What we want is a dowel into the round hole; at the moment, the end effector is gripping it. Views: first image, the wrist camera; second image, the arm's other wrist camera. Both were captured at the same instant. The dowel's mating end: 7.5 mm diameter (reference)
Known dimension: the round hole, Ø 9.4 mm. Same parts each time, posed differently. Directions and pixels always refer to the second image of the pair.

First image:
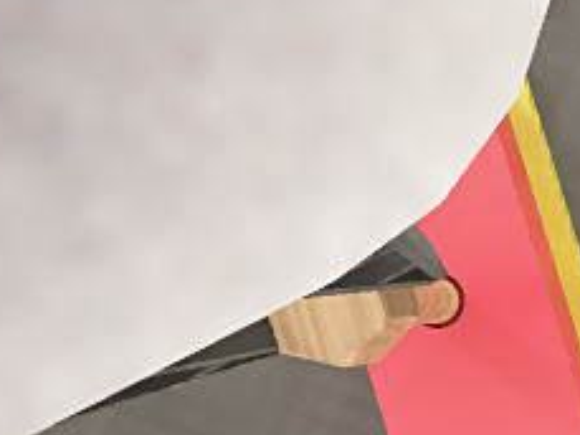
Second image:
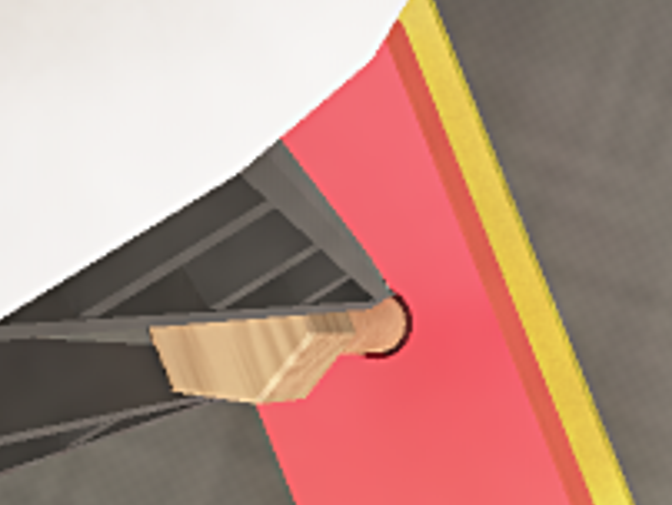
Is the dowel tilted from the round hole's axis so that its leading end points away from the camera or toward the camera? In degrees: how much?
0 deg

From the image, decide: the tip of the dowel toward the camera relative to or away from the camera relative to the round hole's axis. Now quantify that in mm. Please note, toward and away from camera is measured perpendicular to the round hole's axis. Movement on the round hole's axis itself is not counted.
0.0 mm

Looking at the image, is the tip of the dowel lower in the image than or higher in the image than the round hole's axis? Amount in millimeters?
0.0 mm
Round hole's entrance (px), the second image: (376, 322)
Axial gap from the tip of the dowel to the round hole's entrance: 0.2 mm

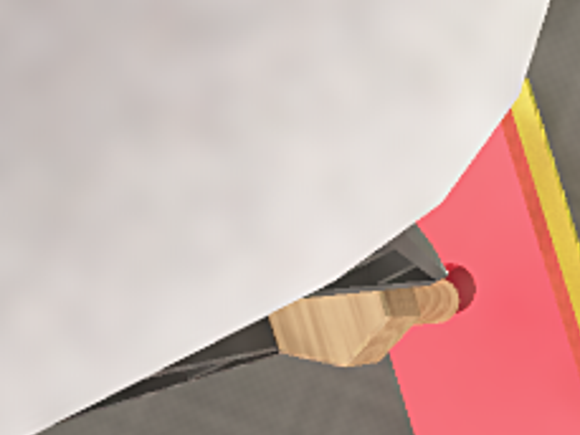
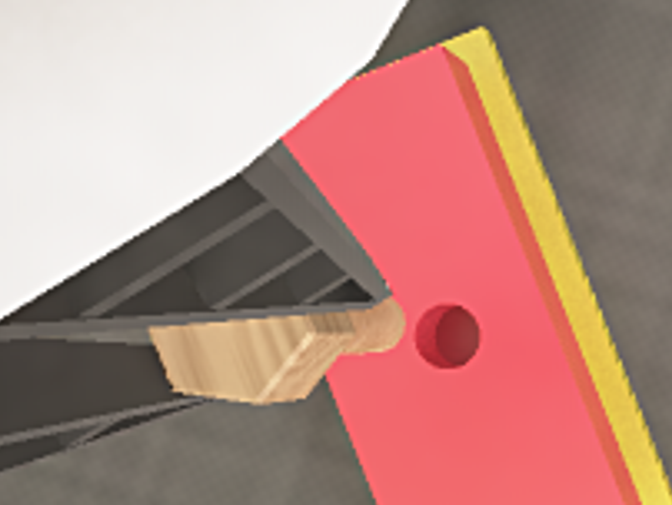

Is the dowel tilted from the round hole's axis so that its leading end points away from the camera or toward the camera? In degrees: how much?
0 deg

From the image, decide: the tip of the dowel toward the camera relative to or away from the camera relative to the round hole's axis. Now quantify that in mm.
Away, 3.8 mm

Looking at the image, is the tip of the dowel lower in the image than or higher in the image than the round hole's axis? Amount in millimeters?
Higher, 1.8 mm
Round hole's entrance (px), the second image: (447, 336)
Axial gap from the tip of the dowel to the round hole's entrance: 15.6 mm

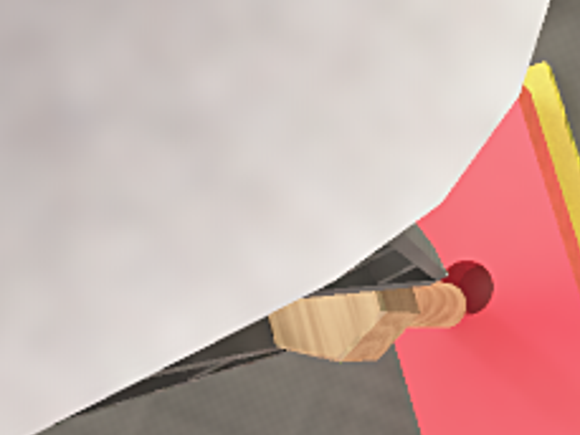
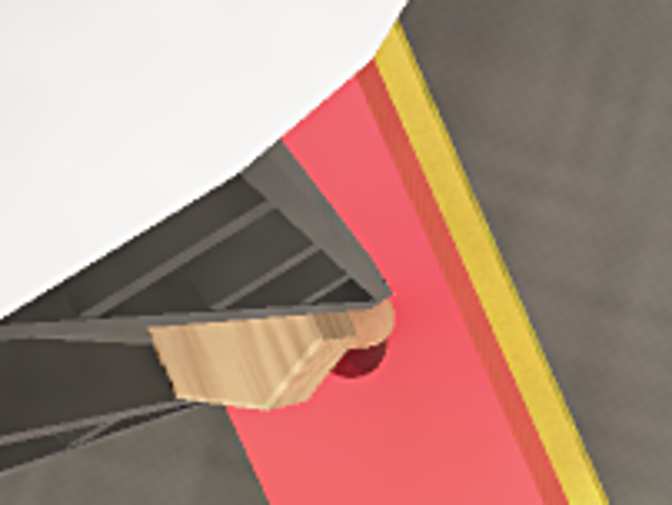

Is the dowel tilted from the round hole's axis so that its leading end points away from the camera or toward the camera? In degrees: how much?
Away, 1 deg

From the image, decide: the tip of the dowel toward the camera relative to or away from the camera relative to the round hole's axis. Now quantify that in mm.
Toward, 3.1 mm

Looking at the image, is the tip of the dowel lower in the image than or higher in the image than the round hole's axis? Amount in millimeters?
Higher, 2.9 mm
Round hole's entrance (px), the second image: (350, 342)
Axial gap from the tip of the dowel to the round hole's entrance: 2.0 mm

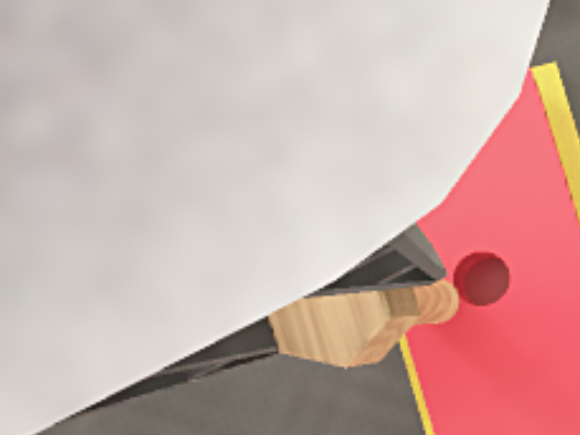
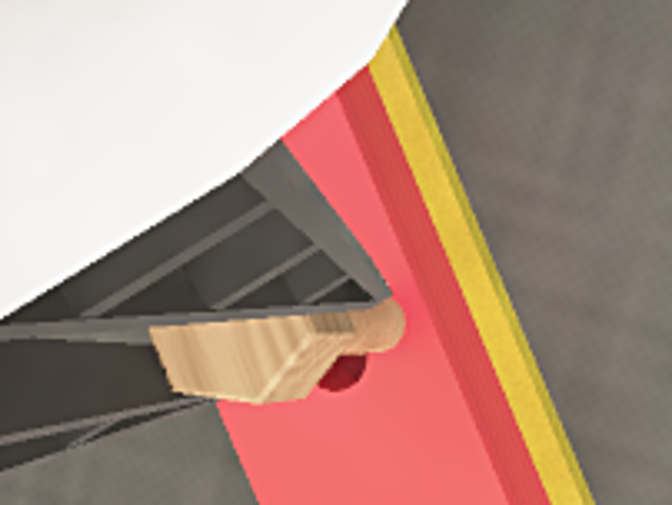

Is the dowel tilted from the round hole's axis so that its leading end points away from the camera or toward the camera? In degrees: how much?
Away, 8 deg

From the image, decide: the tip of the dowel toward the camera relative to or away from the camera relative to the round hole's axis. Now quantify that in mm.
Toward, 7.4 mm

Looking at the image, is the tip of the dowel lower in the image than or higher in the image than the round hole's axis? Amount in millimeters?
Higher, 3.1 mm
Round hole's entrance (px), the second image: (332, 355)
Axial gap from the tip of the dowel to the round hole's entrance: 1.0 mm

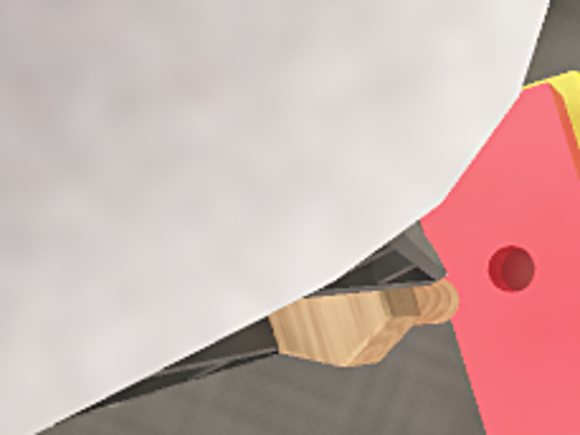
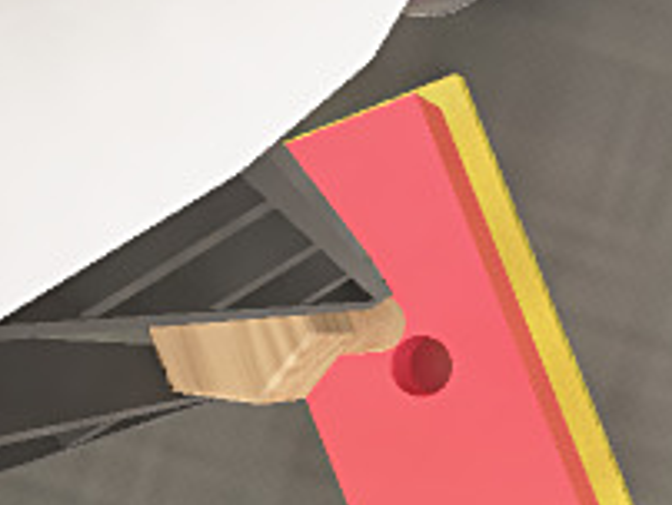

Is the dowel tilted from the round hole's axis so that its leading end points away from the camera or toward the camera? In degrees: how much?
0 deg

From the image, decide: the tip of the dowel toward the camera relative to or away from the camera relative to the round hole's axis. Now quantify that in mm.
Toward, 4.1 mm

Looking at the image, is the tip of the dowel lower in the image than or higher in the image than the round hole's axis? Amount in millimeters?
Higher, 6.3 mm
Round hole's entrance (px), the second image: (421, 366)
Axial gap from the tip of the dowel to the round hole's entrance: 26.4 mm
